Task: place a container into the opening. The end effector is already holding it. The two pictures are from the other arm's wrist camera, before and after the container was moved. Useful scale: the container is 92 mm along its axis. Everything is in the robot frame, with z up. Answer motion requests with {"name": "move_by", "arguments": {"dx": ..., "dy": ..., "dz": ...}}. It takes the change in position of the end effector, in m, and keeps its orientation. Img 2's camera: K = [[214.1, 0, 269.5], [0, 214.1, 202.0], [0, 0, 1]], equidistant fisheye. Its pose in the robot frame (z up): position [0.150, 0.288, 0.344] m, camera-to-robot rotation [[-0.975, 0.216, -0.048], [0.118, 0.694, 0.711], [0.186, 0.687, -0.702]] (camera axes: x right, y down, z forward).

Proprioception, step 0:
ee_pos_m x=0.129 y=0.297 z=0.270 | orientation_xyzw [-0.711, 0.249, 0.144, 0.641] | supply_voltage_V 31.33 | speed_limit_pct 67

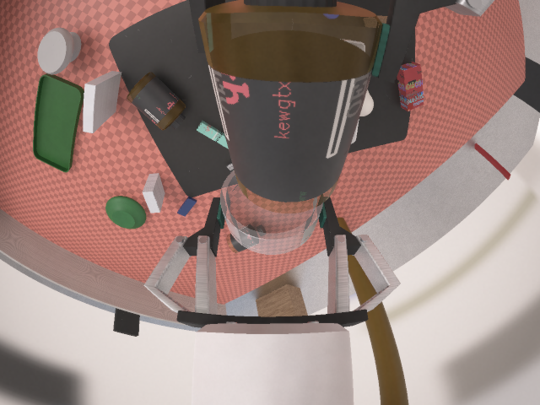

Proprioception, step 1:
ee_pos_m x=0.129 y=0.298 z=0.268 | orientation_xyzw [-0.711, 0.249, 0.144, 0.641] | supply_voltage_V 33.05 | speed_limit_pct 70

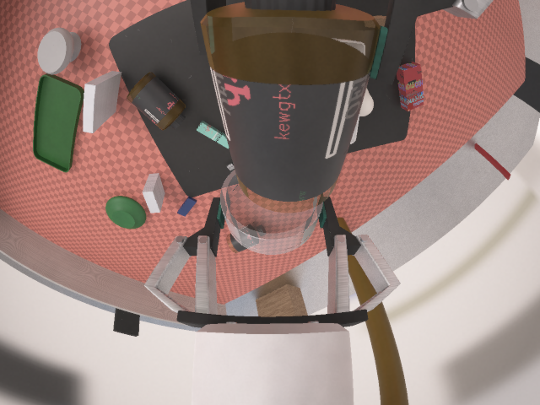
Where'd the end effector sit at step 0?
x=0.129 y=0.297 z=0.270
